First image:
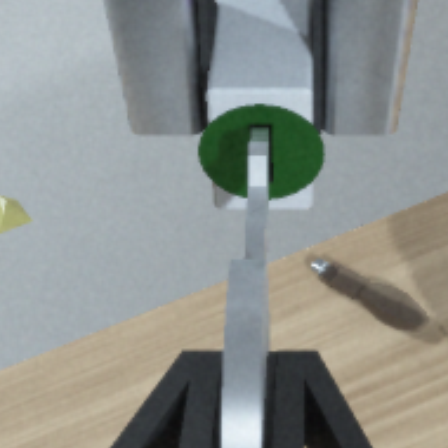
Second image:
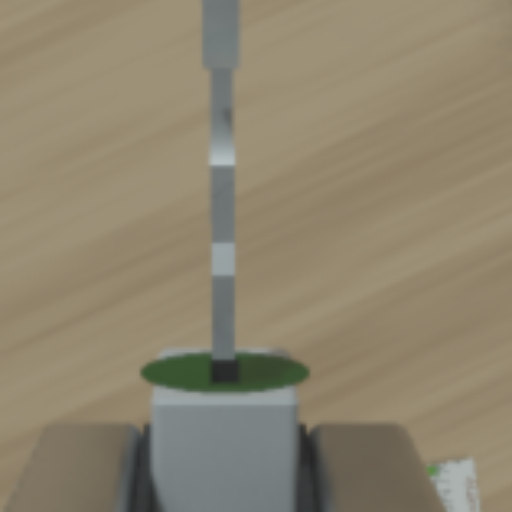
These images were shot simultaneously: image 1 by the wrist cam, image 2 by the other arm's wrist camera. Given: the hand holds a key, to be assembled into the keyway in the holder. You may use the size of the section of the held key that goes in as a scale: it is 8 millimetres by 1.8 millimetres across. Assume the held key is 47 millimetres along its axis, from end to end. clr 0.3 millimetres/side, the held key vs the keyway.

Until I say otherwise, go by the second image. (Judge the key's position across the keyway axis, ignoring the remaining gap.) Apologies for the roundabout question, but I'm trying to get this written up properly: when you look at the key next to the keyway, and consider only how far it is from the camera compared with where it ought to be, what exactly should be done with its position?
Move it farther from the camera
